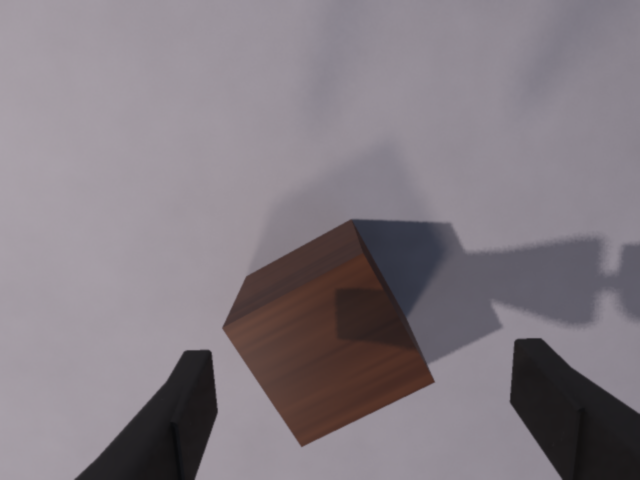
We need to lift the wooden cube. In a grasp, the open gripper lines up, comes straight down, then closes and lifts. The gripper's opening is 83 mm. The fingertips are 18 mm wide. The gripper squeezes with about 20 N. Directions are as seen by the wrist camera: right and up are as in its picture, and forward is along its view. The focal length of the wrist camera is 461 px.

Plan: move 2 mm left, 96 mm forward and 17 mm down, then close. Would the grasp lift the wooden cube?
Yes
